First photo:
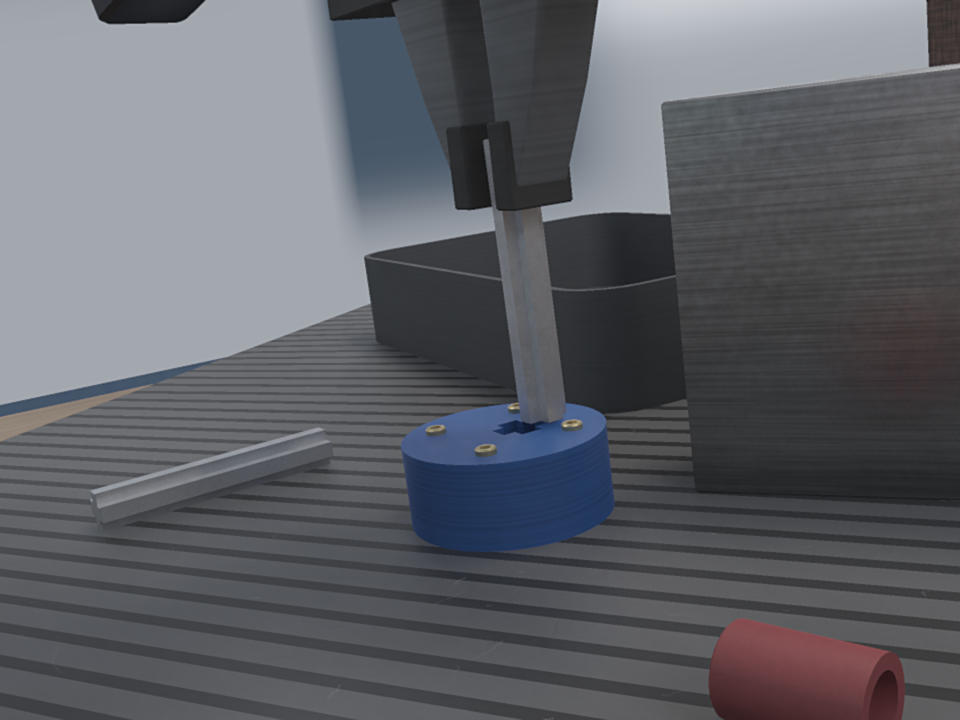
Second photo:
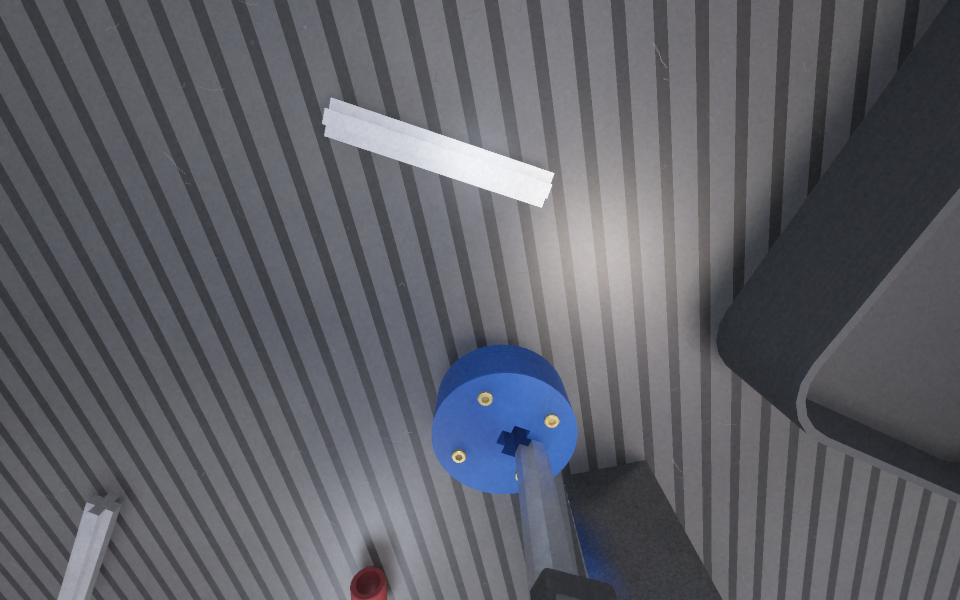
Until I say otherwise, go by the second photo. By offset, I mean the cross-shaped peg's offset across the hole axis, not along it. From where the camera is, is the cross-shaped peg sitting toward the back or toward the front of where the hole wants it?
back
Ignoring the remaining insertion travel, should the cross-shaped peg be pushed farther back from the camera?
No.
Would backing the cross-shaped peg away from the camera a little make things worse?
Yes
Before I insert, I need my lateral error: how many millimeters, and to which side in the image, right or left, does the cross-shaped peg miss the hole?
4.9 mm, right
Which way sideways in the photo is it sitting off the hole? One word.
right
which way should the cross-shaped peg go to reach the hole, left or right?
left
